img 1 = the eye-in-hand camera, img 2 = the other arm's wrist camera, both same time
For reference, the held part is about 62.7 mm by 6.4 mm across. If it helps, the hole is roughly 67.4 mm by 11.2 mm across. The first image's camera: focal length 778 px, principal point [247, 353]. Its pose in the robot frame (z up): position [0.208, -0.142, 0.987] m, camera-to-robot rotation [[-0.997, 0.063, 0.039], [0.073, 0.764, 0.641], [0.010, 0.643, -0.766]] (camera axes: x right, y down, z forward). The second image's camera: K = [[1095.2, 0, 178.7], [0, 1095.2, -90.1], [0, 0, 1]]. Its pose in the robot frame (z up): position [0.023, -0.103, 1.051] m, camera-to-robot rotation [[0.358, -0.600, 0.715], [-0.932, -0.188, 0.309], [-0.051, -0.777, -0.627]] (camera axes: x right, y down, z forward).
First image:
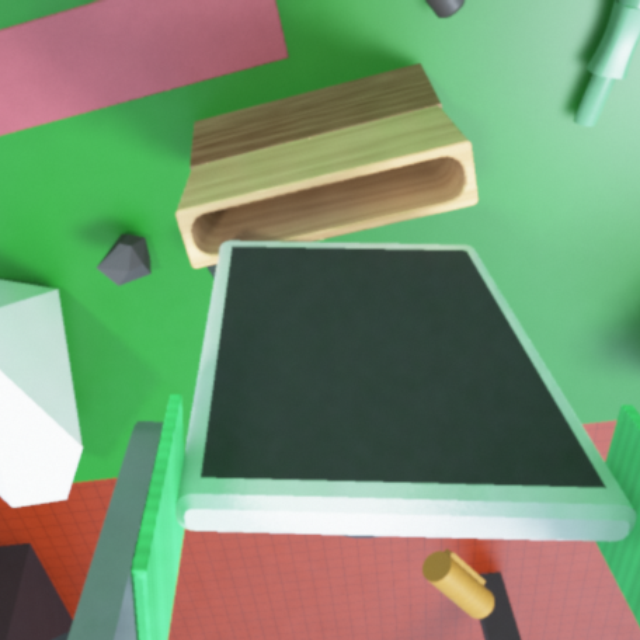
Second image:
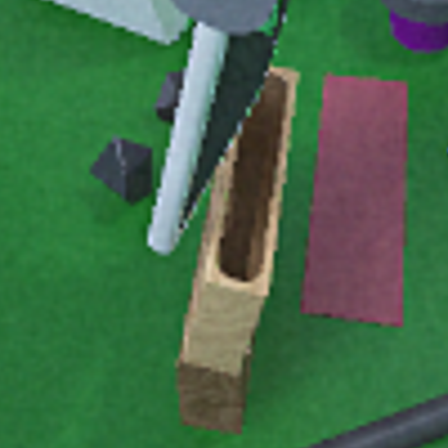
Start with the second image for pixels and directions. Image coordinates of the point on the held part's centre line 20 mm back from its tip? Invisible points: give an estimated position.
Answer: [222, 111]

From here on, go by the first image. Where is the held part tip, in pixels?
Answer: [346, 253]

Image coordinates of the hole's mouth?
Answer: [324, 208]

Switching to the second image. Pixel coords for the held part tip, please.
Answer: [209, 159]

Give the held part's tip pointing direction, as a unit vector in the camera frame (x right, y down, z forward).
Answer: [-0.14, 0.74, 0.66]

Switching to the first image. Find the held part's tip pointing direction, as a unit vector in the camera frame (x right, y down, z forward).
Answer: [0.03, -0.48, 0.88]

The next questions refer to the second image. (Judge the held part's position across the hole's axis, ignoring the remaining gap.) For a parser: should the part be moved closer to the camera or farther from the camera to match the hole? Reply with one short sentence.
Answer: It should be moved farther from the camera.

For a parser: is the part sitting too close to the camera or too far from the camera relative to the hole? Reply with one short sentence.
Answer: It is too close to the camera.

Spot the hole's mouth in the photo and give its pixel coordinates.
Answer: [255, 165]

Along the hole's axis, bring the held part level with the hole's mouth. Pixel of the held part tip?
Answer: [208, 163]

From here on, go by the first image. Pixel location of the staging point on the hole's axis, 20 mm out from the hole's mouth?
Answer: [329, 237]

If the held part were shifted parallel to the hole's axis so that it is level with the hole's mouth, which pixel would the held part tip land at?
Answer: [345, 250]

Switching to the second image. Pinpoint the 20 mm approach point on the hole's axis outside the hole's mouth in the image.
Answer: [270, 117]

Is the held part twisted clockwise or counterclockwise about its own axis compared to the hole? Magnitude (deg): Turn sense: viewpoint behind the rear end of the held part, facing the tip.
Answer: 15.0° clockwise

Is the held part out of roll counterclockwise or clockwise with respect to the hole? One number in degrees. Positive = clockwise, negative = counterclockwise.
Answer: 15.0

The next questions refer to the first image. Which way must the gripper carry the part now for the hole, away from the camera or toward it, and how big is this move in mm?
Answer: Toward the camera, 12 mm.

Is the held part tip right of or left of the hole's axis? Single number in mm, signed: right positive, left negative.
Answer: 3

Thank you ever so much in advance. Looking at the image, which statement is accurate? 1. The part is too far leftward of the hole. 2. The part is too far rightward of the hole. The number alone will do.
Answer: 2
